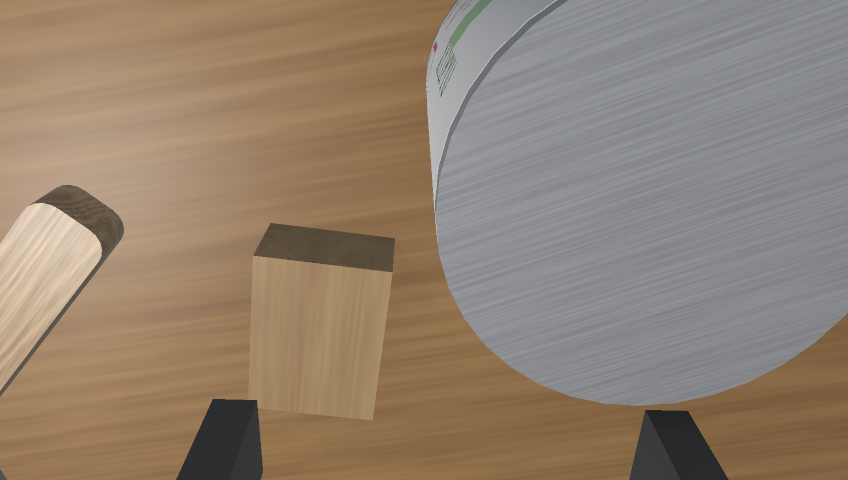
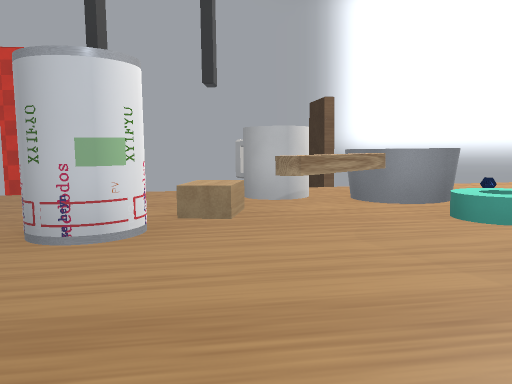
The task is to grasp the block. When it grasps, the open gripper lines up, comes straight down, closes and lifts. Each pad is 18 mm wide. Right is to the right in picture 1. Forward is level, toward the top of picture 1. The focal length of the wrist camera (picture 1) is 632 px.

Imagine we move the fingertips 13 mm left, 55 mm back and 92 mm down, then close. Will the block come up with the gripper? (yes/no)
no

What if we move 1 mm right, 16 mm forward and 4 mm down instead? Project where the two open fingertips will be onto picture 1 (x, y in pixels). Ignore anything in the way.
(264, 354) and (645, 365)

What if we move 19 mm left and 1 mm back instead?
(168, 439) and (542, 448)
